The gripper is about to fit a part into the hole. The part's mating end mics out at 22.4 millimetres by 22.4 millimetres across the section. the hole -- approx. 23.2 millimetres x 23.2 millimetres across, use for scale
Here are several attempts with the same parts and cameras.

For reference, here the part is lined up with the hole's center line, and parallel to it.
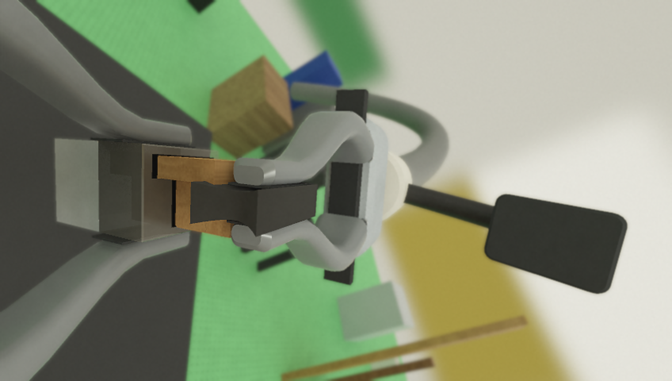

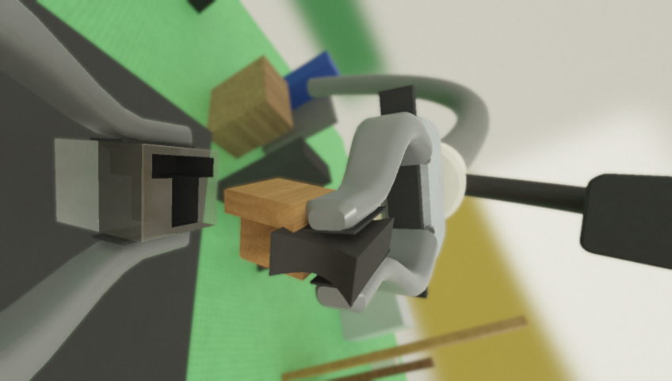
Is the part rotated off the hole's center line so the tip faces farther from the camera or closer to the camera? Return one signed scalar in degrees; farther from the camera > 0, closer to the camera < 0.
1
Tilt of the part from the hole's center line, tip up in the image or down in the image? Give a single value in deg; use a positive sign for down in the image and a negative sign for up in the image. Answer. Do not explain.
-5
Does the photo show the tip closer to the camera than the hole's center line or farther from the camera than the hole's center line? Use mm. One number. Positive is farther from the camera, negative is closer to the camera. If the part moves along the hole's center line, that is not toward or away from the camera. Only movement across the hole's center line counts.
2.1
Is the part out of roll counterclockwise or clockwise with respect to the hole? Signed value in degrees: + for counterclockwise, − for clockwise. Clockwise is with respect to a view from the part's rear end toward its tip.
6
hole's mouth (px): (185, 190)
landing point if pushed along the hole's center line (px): (187, 207)
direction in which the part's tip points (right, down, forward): [-0.90, -0.19, 0.39]

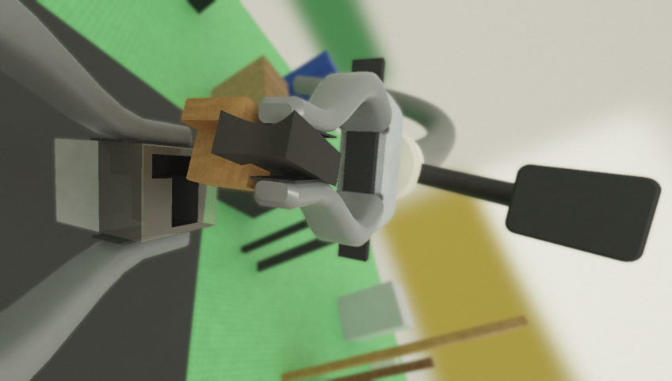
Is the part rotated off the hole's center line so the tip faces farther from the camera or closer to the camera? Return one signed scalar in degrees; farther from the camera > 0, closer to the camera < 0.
0
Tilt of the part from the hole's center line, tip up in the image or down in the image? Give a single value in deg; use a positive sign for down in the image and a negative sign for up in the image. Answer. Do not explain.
0
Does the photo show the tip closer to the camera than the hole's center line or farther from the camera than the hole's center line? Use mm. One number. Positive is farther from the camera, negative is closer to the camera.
-1.2
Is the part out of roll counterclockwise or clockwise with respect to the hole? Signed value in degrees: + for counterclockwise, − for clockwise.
-14
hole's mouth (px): (185, 190)
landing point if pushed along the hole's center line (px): (186, 147)
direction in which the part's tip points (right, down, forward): [-0.93, -0.10, 0.36]

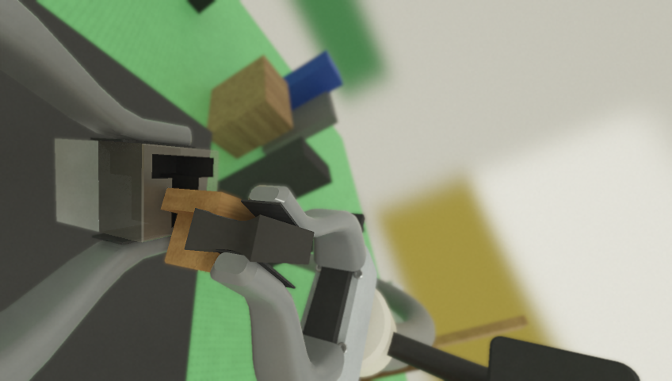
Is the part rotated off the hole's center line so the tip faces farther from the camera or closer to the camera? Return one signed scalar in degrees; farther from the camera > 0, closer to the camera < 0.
1
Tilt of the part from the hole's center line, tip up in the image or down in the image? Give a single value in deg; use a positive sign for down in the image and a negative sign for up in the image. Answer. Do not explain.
3
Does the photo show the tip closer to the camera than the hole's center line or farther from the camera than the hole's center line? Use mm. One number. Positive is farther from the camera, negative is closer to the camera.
2.9
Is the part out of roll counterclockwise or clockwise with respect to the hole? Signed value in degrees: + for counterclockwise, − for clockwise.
-19
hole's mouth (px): (185, 190)
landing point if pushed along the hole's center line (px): (183, 228)
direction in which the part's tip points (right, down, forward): [-0.93, -0.06, 0.36]

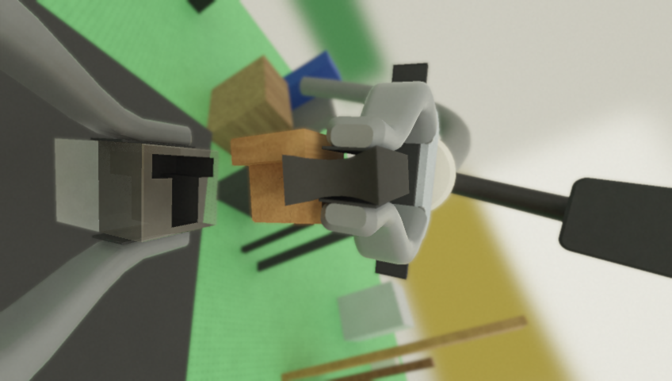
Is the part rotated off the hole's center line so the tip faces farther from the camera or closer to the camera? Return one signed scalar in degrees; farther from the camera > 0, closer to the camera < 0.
4
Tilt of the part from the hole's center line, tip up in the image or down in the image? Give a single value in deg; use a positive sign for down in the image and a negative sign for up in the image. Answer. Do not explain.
7
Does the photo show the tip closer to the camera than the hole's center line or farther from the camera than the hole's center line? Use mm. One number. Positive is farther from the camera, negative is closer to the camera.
-1.0
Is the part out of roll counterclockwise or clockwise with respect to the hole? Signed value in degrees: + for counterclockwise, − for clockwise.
0
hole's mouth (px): (185, 190)
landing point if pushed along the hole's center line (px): (185, 173)
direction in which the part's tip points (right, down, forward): [-0.91, 0.03, 0.42]
